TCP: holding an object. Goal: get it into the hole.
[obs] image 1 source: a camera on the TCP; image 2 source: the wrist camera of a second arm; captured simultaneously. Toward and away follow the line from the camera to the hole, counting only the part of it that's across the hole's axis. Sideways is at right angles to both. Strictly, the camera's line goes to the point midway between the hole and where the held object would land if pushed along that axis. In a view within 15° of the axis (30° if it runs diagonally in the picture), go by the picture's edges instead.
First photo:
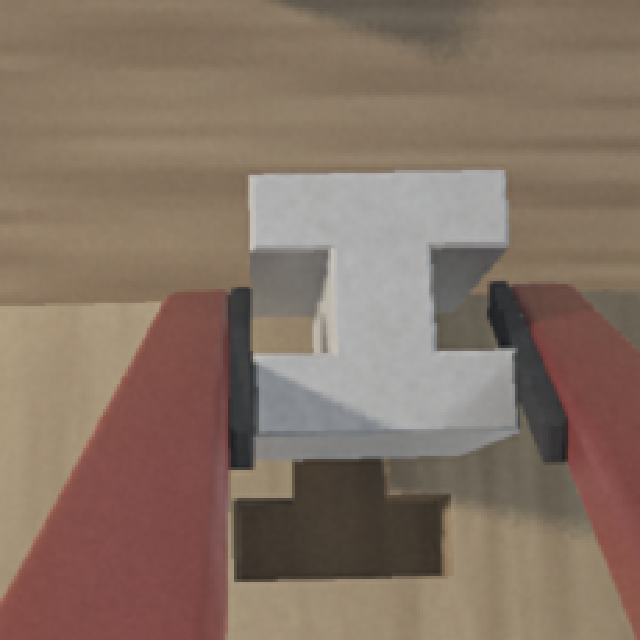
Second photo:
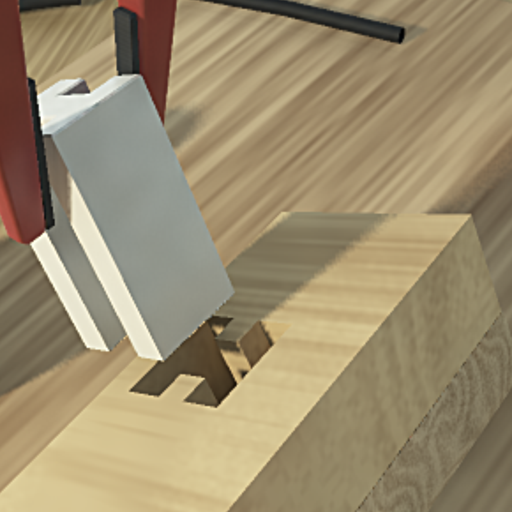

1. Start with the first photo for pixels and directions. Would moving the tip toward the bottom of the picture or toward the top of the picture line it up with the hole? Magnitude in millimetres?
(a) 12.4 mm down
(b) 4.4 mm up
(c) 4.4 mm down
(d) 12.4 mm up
a
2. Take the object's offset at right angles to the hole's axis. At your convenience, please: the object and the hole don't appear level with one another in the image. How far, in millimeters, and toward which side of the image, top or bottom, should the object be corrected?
Toward the bottom, 12.4 mm
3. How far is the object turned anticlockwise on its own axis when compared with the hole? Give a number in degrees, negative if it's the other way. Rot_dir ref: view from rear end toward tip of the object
0
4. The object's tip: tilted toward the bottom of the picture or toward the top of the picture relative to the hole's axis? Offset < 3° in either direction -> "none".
none
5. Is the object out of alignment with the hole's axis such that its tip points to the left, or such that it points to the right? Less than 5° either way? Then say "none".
none
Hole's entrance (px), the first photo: (339, 465)
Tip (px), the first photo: (353, 355)
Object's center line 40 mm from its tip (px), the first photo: (375, 313)
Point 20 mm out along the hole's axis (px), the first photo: (341, 455)
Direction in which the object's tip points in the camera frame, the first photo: [-0.01, 0.27, 0.96]
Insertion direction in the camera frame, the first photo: [0.02, 0.29, 0.96]
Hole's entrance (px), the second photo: (209, 357)
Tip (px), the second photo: (161, 321)
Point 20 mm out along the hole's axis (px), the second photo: (168, 280)
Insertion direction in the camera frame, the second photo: [0.35, 0.76, 0.55]
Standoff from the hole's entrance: 6.8 mm
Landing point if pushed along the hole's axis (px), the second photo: (174, 346)
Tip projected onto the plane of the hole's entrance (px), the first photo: (352, 362)
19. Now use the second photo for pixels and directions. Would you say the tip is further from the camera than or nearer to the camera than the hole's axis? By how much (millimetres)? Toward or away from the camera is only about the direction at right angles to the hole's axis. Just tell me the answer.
Further, 11.3 mm
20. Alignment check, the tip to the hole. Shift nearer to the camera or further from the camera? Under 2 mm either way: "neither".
Nearer
